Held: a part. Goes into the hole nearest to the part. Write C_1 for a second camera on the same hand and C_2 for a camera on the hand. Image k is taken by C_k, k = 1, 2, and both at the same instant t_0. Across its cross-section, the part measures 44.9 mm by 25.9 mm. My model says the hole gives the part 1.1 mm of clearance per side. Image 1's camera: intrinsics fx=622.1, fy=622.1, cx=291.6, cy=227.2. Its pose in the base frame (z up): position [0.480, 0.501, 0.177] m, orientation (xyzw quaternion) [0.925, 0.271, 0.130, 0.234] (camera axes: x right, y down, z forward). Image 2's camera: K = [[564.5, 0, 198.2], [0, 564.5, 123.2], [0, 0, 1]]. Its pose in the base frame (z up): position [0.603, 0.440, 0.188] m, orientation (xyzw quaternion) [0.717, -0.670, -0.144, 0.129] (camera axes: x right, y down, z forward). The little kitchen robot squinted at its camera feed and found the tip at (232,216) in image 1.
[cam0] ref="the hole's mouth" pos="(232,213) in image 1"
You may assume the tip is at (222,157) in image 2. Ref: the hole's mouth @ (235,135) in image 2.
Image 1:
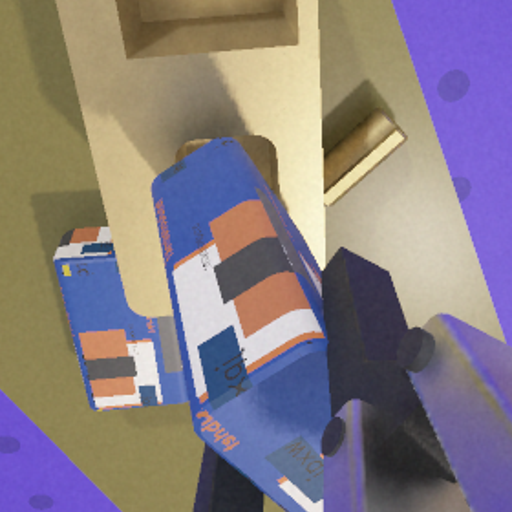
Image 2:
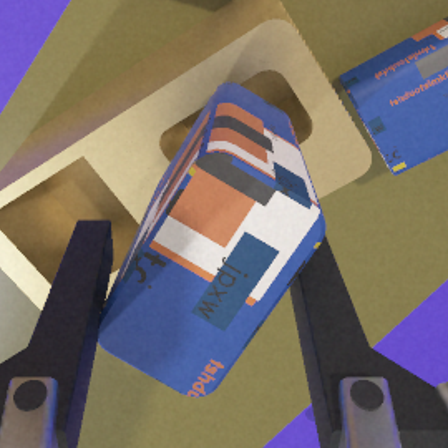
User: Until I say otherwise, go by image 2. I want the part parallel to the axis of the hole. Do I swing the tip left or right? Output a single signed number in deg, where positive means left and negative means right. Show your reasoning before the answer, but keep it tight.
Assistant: Tip at (222,157)
50 mm back along its center line: (213,222)
If it were straight, that would be at (223,252)
The difference has a component of 8.2 px left
At about 4.42 px/mm, that's 8.2 / 4.42 = 1.9 mm
Its tail end leans asin(1.9 / 50) = 2° that way, so its tip points right
So: 2
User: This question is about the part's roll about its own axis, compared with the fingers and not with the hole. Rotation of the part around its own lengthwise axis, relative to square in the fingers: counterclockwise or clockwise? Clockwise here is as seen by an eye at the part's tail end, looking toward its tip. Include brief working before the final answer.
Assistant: Across its tip, its midline runs from (188,138) to (255,177)
Square in the fingers, that would run from (183,157) to (261,158)
So it's rolled about 30° clockwise
So: clockwise
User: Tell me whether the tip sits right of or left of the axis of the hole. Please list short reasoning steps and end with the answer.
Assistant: Tip at (222,157), hole at (235,135)
Gap along the axis ≈ 11.0 mm
Pushed straight in, it lands at (222,143)
Its miss has a component of 13.6 px left
Scale that way ≈ 3.06 px/mm
Offset = 13.6 / 3.06 = 4.4 mm
So: left
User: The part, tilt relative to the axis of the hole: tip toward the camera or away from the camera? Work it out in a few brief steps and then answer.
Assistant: Tip at (222,157)
50 mm back along its center line: (213,222)
If it were straight, that would be at (223,252)
The difference has a component of 29.5 px toward the camera
At about 3.76 px/mm, that's 29.5 / 3.76 = 7.8 mm
Its tail end leans asin(7.8 / 50) = 9° that way, so its tip points away from the camera
So: away
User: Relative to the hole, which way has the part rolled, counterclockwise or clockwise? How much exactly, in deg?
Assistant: 26 degrees counterclockwise
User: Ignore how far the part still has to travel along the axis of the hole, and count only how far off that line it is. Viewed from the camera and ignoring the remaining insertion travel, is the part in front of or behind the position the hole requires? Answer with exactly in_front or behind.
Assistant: behind
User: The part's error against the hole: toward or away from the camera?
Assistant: Away
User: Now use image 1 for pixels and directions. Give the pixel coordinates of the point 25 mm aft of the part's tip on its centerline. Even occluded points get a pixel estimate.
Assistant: (252,270)
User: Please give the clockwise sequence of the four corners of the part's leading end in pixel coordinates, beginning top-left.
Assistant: (147,183), (227,132), (305,244), (235,288)
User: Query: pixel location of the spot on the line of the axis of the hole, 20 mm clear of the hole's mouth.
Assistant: (235,250)
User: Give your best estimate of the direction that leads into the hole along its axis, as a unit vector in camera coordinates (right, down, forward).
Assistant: [-0.11, -0.50, 0.86]
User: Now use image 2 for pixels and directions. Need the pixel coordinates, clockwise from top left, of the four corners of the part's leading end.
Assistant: (224,79), (292,120), (219,231), (155,193)
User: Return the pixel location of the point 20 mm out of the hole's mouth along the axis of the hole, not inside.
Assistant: (237,162)
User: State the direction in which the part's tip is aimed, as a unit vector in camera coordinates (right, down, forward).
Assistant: [0.08, -0.23, 0.97]
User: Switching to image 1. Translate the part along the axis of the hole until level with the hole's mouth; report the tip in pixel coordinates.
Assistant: (230,197)
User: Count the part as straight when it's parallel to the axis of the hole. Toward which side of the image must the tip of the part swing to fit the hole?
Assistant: Right
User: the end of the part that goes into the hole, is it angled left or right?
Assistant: left
